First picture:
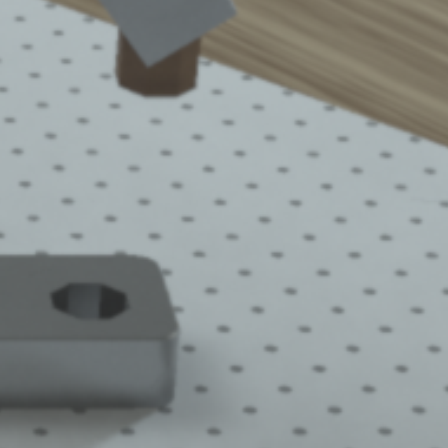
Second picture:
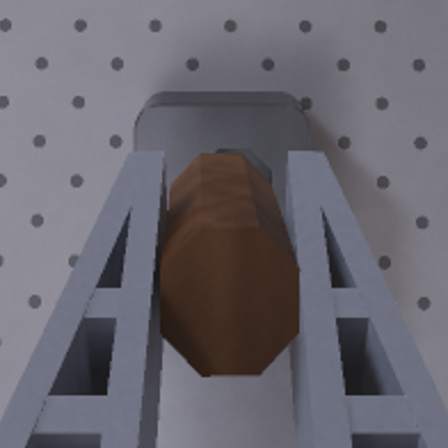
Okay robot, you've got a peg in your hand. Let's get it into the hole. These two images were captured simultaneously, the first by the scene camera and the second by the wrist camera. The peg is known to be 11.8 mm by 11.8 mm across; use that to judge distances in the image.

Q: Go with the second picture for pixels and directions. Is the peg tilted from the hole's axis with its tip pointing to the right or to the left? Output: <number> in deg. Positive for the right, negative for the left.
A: -2.1
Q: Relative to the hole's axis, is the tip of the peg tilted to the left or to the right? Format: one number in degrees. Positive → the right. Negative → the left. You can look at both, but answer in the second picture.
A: -2.1
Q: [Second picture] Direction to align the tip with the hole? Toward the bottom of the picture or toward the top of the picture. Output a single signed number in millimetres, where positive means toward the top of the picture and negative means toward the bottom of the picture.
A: -8
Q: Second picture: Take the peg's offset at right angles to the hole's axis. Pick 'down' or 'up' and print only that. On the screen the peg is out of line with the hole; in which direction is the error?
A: up
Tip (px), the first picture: (155, 80)
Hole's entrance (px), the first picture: (90, 300)
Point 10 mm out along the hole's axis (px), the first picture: (94, 243)
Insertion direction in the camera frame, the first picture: [-0.06, 0.84, 0.53]
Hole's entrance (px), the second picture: (234, 187)
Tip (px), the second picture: (221, 205)
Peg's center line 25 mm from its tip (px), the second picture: (229, 292)
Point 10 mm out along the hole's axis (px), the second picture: (235, 206)
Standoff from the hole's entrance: 36 mm
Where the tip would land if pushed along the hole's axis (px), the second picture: (222, 137)
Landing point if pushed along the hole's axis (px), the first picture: (137, 295)
